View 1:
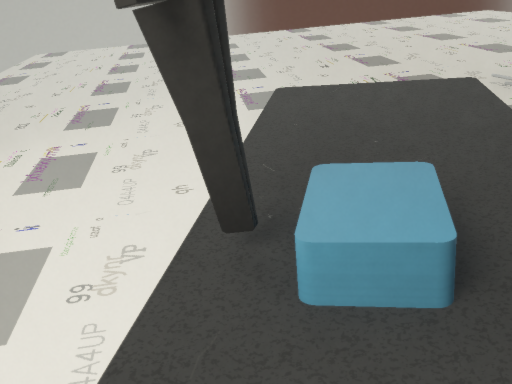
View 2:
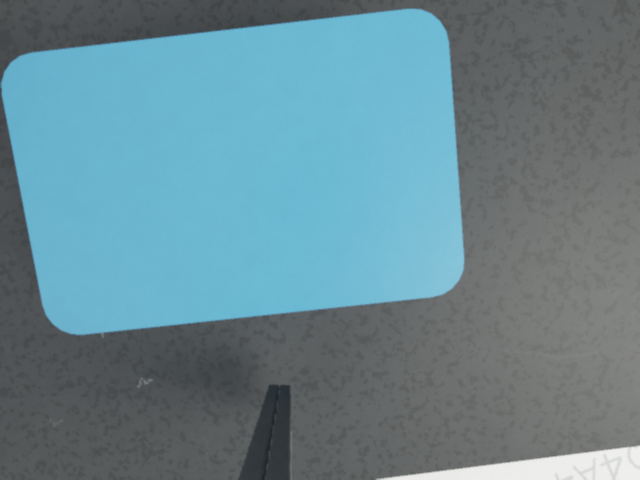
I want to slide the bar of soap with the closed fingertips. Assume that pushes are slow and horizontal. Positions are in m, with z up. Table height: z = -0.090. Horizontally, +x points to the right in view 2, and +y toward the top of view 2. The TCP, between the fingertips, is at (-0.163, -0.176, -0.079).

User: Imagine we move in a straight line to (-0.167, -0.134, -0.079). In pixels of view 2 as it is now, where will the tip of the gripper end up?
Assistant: (261, 251)

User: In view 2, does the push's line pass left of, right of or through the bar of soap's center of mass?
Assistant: Through it

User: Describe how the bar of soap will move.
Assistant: It slides along with almost no turn.
